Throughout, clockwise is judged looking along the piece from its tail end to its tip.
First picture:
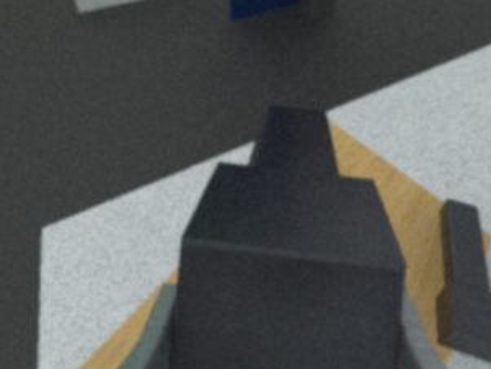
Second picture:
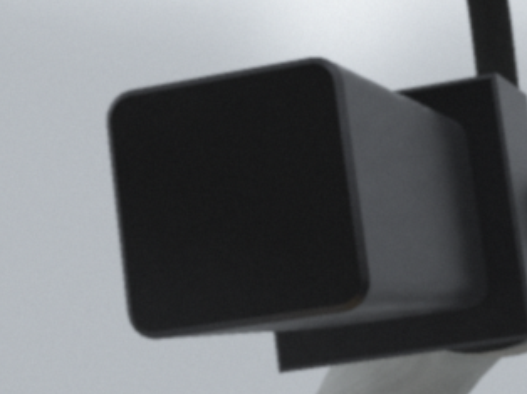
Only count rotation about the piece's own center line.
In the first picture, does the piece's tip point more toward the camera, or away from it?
Away
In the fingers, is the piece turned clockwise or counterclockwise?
Clockwise
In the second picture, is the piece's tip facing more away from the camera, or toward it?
Toward
